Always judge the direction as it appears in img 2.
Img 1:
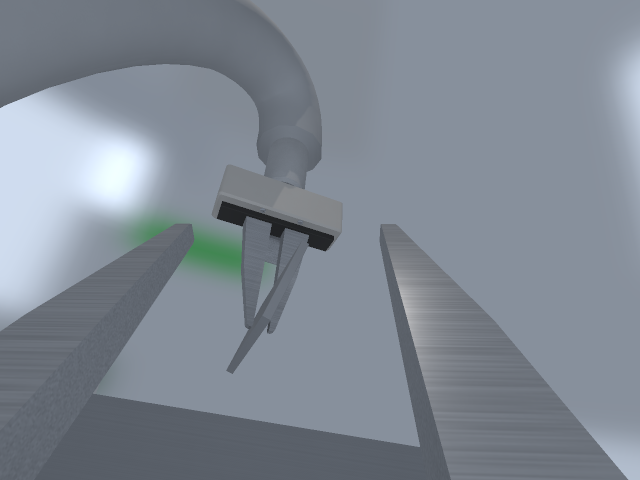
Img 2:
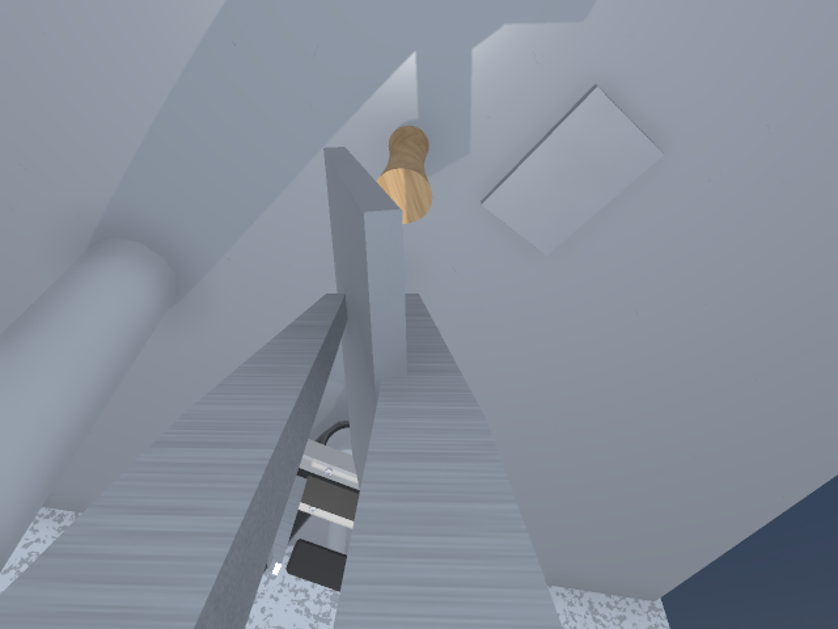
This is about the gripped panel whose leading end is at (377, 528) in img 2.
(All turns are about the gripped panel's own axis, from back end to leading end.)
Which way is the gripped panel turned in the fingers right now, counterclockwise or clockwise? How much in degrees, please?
Counterclockwise, 17 degrees
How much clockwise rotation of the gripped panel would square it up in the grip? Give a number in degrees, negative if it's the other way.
17
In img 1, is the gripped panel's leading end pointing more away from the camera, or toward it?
Toward
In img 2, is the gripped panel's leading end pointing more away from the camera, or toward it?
Away
